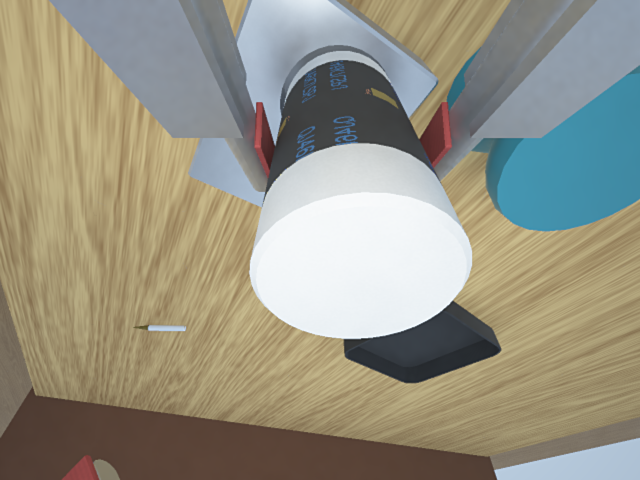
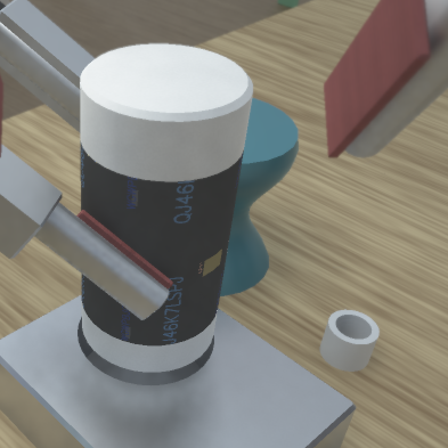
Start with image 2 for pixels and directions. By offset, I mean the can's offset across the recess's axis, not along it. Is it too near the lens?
No
